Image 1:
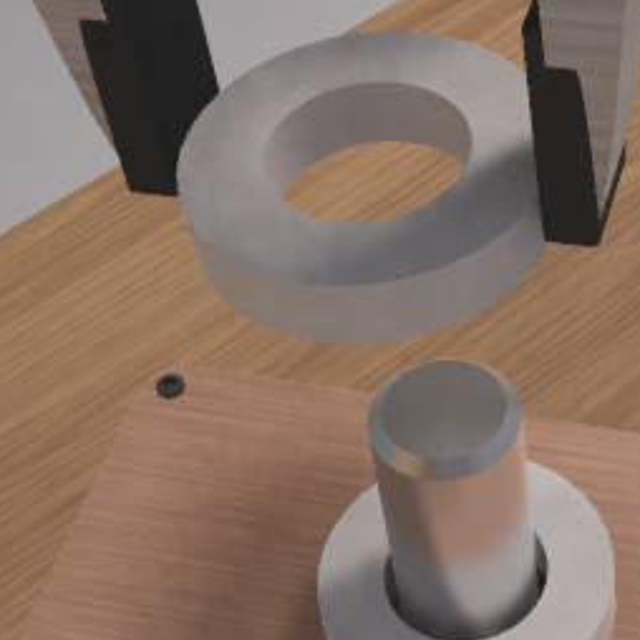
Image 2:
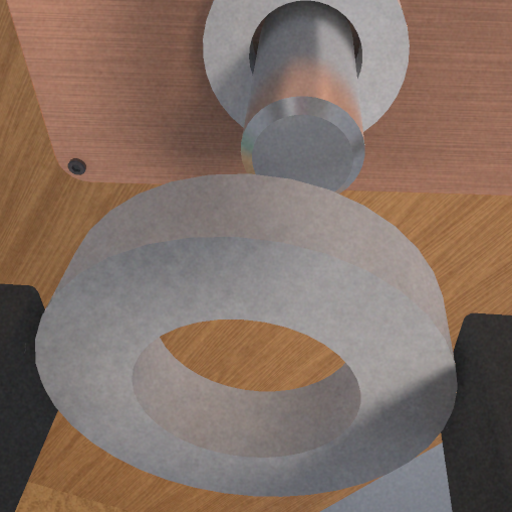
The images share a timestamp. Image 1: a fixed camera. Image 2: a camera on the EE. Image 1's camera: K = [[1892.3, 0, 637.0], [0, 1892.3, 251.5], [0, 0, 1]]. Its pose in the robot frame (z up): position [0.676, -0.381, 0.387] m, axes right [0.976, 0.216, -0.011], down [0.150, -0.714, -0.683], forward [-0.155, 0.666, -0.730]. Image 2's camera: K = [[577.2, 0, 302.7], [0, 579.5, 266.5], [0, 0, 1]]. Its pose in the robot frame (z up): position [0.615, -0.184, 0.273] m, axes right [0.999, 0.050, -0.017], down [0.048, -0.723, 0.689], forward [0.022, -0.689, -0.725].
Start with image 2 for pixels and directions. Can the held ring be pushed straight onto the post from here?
No. Move the held ring 4.7 mm right. Then push it straight on.
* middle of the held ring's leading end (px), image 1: x=378, y=209
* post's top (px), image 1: x=443, y=408
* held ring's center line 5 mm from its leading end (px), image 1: x=372, y=177
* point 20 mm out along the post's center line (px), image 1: x=429, y=306
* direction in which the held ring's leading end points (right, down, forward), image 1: [0.04, 0.71, 0.71]
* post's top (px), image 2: x=302, y=160
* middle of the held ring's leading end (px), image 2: x=256, y=329
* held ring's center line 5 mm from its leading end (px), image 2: x=251, y=363
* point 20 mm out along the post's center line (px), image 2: x=299, y=241
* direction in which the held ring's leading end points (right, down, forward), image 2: [0.05, -0.67, 0.74]
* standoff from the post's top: 36.1 mm
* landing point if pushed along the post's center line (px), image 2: x=273, y=158
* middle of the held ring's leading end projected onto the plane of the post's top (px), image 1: x=409, y=401
